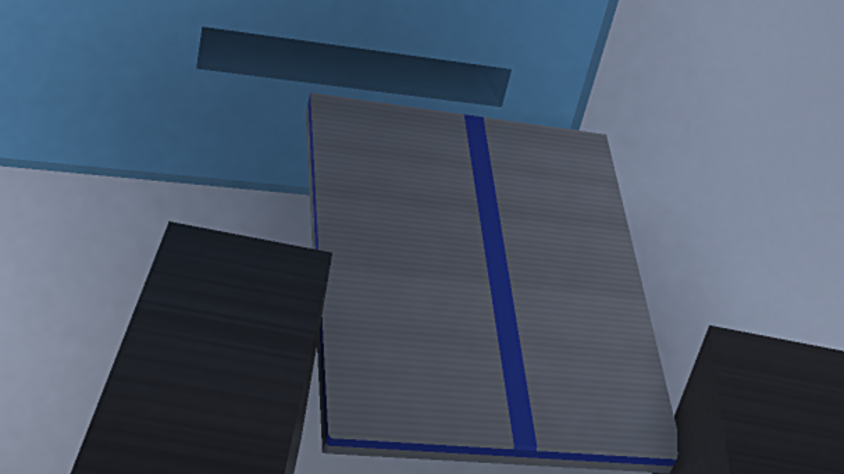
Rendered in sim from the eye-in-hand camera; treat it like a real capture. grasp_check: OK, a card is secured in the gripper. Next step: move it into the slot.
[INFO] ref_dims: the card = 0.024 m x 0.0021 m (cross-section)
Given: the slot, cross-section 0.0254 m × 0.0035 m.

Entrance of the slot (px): (359, 69)
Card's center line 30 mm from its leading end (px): (505, 431)
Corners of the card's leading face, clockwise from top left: (310, 90), (606, 132), (597, 151), (305, 111)
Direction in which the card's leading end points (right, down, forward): [-0.15, -0.78, 0.61]
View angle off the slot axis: 27°
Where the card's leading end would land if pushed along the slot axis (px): (439, 83)
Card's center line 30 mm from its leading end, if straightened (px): (574, 341)
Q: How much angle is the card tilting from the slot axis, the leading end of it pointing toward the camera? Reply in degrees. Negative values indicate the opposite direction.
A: +11
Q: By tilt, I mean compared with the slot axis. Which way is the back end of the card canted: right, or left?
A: It's canted left.
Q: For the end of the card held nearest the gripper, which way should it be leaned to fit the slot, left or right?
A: right
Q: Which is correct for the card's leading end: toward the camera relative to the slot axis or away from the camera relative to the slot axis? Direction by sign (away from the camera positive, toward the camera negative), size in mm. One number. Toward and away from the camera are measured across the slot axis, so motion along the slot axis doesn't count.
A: +4.2
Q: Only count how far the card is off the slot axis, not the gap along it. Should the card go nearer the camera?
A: Yes
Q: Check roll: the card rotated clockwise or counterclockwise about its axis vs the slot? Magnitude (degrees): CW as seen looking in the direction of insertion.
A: Counterclockwise, 1°
